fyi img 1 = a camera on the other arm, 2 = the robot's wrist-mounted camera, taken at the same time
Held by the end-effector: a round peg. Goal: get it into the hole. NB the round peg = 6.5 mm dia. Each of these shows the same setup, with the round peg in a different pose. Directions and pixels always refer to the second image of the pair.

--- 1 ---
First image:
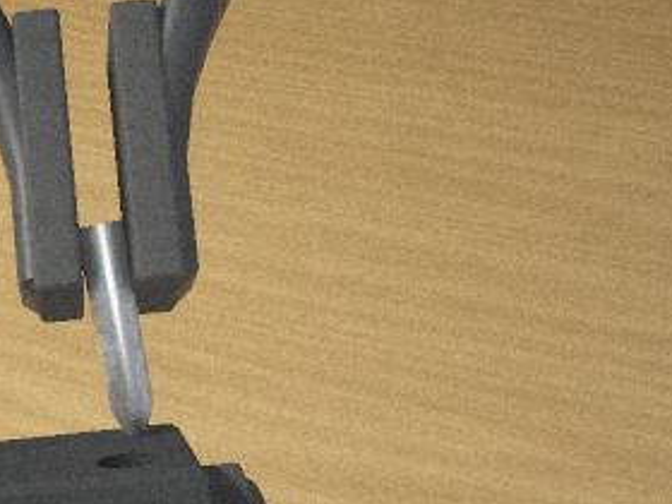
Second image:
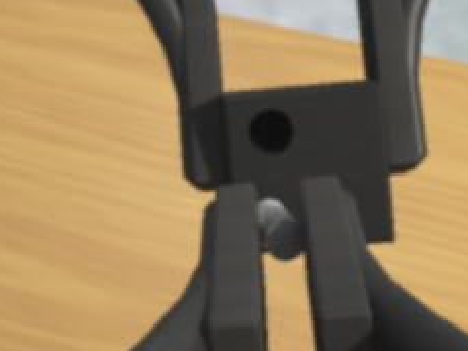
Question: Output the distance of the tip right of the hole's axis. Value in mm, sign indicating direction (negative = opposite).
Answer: -1.0
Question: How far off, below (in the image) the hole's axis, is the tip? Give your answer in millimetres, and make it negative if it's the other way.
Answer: 15.3
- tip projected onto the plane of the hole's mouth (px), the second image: (266, 213)
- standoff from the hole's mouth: 0.5 mm

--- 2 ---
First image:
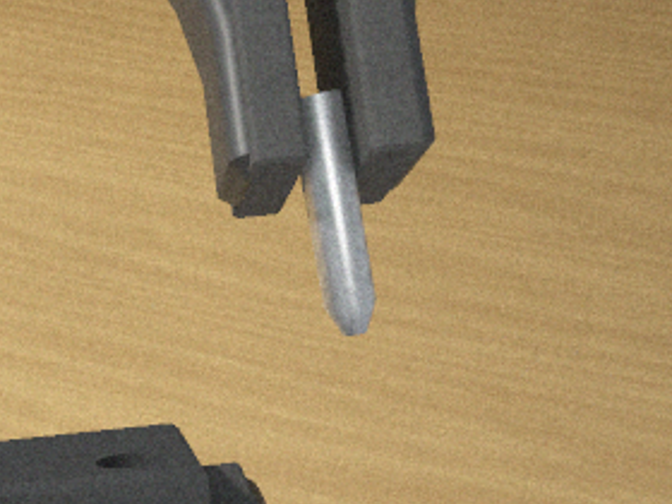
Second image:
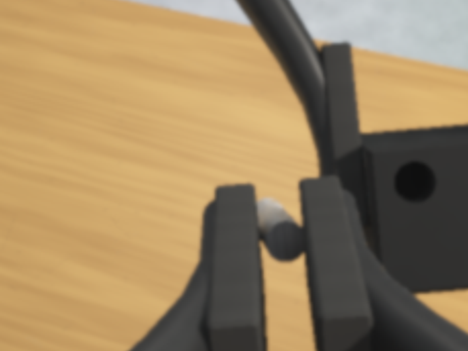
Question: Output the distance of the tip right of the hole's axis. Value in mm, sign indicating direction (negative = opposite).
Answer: -30.2
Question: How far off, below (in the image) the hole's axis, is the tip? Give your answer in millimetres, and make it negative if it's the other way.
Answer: 4.2
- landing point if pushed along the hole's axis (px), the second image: (265, 202)
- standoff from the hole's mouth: 13.1 mm

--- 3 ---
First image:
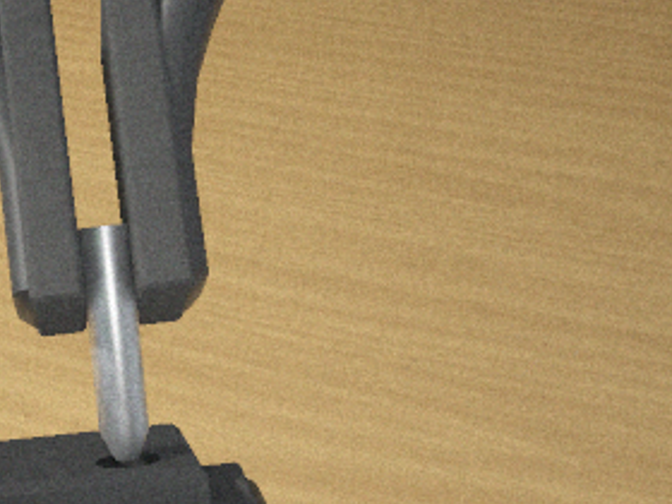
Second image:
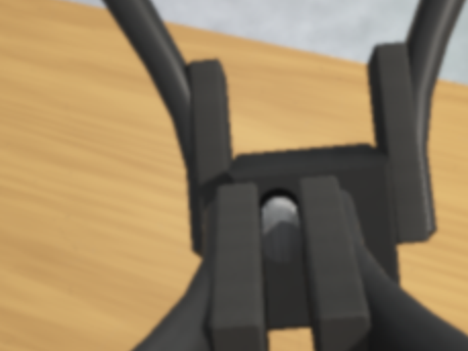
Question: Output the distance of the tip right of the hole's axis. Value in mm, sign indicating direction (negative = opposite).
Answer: 0.0
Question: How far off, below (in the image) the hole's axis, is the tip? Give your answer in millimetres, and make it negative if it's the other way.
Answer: 0.3
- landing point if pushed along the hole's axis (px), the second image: (279, 211)
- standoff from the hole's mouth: 0.2 mm

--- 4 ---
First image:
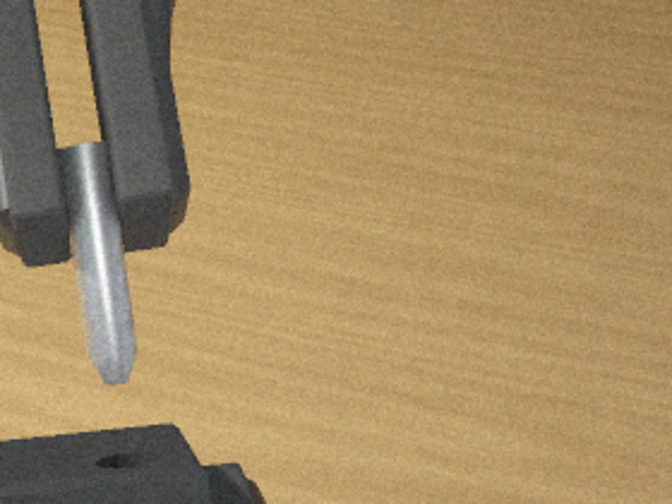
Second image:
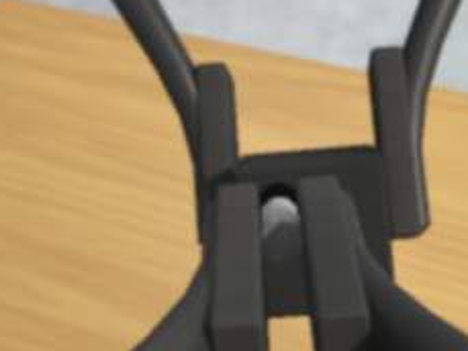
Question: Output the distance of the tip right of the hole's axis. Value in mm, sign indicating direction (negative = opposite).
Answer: 0.5
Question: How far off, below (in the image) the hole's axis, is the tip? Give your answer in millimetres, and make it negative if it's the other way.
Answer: 0.3
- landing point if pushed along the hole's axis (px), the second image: (280, 205)
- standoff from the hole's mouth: 10.2 mm

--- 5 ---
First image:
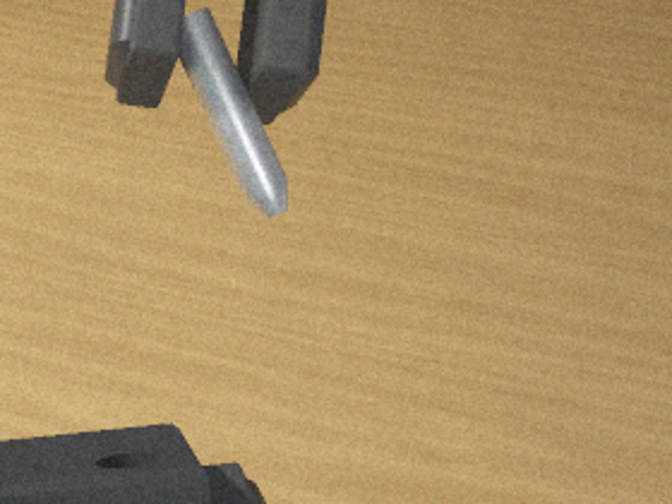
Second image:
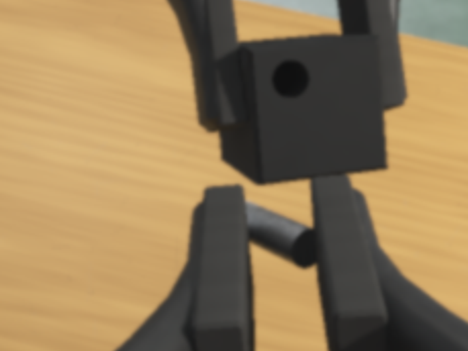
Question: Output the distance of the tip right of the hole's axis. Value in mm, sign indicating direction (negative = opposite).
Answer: -23.6
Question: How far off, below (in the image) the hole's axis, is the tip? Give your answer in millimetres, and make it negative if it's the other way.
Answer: 21.0
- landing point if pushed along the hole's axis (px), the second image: (184, 177)
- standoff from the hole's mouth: 28.9 mm

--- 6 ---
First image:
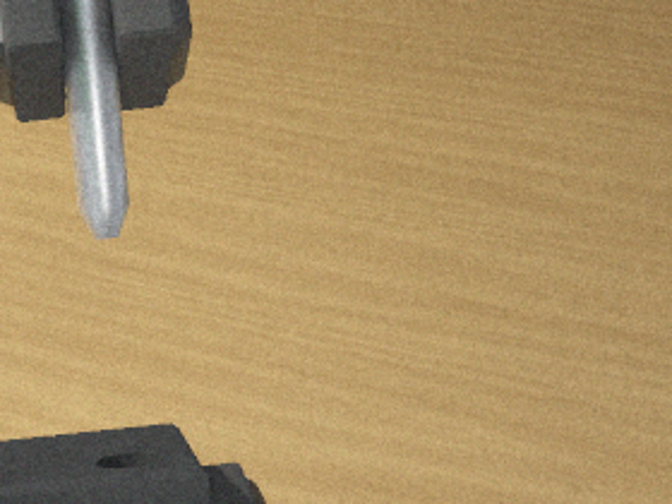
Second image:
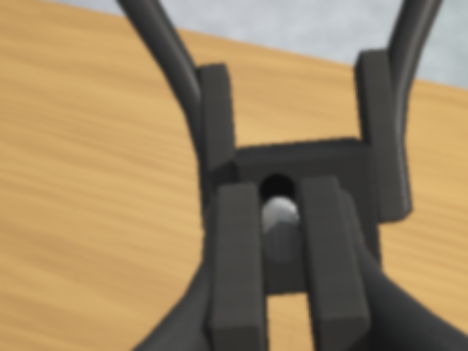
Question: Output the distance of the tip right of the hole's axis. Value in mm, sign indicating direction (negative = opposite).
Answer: 0.0
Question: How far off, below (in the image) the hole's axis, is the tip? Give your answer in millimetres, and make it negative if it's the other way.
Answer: -0.1
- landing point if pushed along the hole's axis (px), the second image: (277, 192)
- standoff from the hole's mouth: 28.5 mm
